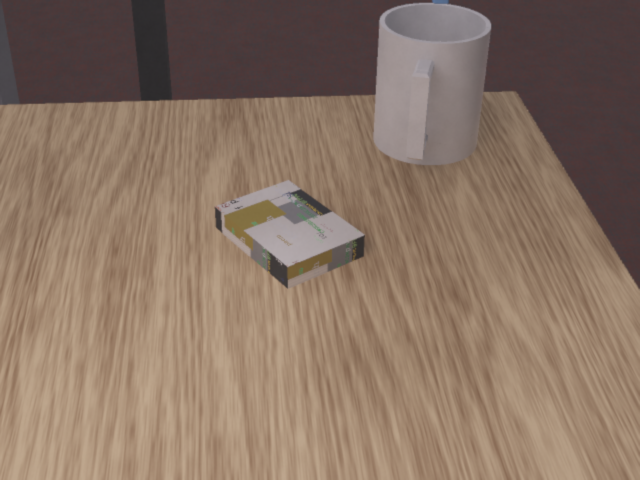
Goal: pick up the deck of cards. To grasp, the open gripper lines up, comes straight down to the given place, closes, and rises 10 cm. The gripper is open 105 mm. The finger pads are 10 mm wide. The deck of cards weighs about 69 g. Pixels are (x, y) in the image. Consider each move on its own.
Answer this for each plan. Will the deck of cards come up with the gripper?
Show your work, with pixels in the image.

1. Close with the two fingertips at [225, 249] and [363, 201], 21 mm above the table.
Way in: clear.
Between the pads: nothing. They close 4 mm short of it.
Answer: No

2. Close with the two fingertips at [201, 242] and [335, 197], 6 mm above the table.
Way in: clear.
The fingers overlap it by 11 mm from their tips.
Width at the pads: 59 mm
Once gripped, the pads press on it head-on.
Weight: about 69 g
Center of mass: [288, 231], 22 mm horizontally from the middle of where it's gripped
The pads can hold that.
Answer: Yes

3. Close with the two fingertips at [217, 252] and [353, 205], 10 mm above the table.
Way in: clear.
The fingers overlap it by 6 mm from their tips.
Width at the pads: 60 mm
Once gripped, the pads press on it head-on.
Weight: about 69 g
Center of mass: [288, 231], 1 mm horizontally from the middle of where it's gripped
The pads can hold that.
Answer: Yes

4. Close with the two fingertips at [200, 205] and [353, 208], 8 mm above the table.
Way in: clear.
The fingers overlap it by 9 mm from their tips.
They meet a corner or a slope.
That's too steep for friction to hold.
Answer: No

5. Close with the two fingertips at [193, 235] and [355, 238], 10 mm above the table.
Way in: a finger hits the deck of cards at [357, 234].
Answer: No

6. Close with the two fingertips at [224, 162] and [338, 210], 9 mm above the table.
Way in: clear.
The fingers overlap it by 7 mm from their tips.
They only catch its edge, so the first finger pushes it aside.
Answer: No
